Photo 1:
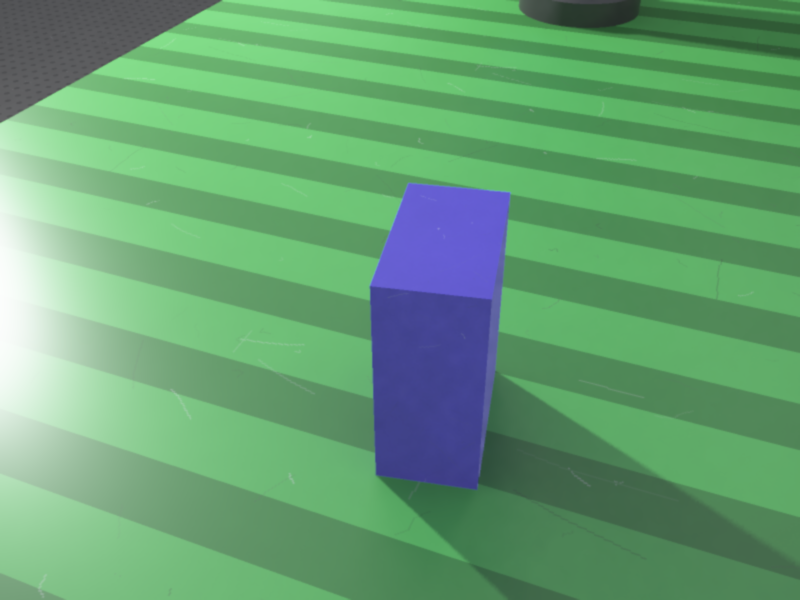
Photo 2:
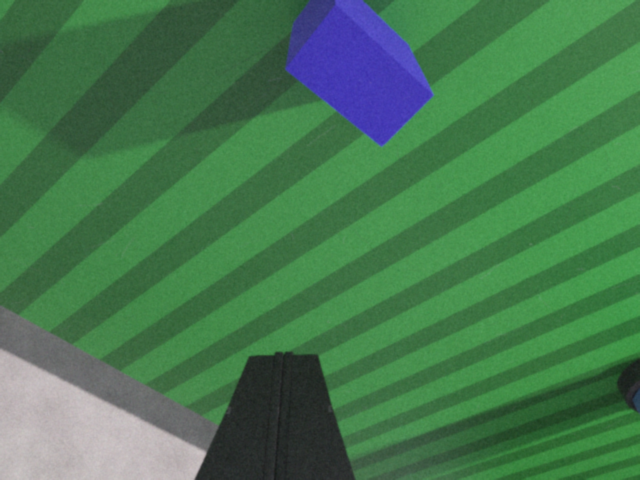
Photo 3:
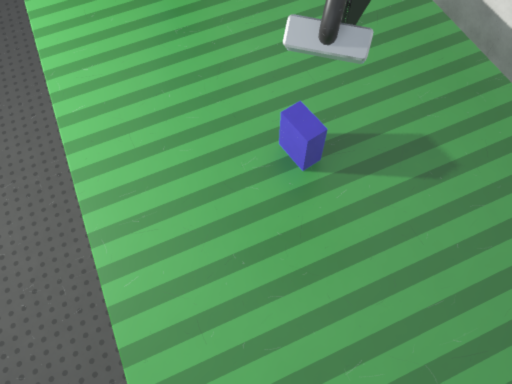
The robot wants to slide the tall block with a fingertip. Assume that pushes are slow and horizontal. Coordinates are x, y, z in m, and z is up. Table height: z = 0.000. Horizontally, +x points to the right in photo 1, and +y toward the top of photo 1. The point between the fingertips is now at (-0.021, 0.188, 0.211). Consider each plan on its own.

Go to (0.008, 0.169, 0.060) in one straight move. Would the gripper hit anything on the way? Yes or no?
No

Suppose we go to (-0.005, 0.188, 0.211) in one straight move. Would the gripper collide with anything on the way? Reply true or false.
false

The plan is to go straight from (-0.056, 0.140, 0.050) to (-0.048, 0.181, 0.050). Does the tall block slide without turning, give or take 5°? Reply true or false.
true

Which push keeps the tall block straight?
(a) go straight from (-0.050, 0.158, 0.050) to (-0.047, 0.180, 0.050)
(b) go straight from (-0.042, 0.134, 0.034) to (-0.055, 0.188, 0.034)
(a)
